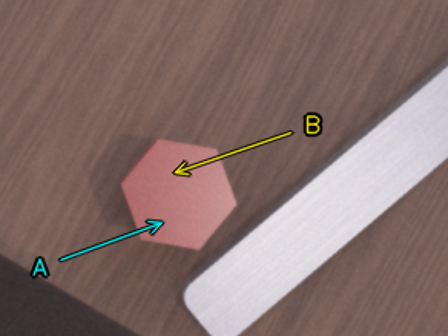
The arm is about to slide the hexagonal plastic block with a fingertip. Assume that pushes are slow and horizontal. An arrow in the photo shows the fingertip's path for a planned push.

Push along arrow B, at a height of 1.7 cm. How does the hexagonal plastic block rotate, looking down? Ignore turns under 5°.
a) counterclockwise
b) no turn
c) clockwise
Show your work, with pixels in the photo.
The push goes from (291, 132) to (175, 172).
In the photo, it goes mostly left.
The center of mass is at (174, 191).
The push's line passes above the center of mass.
Pushing left, above the center of mass, turns it counterclockwise.
Answer: a
